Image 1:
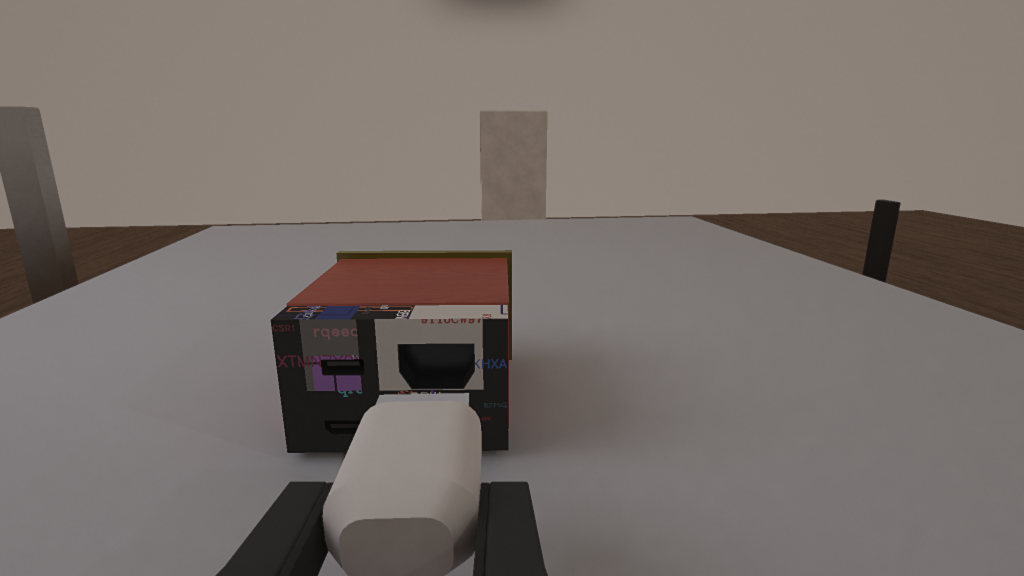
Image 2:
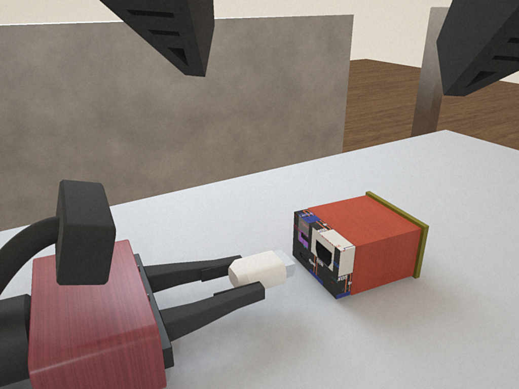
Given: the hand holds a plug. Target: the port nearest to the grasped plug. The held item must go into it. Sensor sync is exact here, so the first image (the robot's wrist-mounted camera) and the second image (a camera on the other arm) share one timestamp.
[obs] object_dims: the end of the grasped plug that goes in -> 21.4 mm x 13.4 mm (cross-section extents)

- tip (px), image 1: (425, 418)
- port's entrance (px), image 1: (436, 366)
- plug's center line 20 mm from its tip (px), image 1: (415, 465)
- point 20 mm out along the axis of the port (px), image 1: (428, 397)
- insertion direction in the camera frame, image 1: [-0.02, -0.28, 0.96]
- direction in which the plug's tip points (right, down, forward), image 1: [-0.04, -0.27, 0.96]
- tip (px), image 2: (288, 263)
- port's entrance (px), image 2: (323, 254)
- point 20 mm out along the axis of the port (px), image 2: (301, 260)
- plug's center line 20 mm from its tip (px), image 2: (264, 270)
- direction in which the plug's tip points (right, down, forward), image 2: [0.90, -0.18, 0.40]
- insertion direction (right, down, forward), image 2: [0.91, -0.18, 0.38]
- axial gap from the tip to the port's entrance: 32.0 mm
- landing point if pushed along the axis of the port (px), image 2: (323, 253)
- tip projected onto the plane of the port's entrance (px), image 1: (439, 364)

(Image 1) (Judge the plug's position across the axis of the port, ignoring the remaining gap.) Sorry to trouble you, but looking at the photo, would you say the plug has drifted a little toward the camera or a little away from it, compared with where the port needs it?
toward

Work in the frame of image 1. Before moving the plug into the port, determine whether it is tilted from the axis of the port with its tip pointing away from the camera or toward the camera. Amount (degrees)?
away, 1°

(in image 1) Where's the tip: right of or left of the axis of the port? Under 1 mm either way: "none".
none

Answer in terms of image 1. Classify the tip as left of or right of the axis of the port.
right

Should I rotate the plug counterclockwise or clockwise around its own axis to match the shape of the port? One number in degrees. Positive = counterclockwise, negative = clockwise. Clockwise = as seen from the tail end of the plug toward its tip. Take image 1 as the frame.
0

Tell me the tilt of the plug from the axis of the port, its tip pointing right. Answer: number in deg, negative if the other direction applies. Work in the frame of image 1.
-1
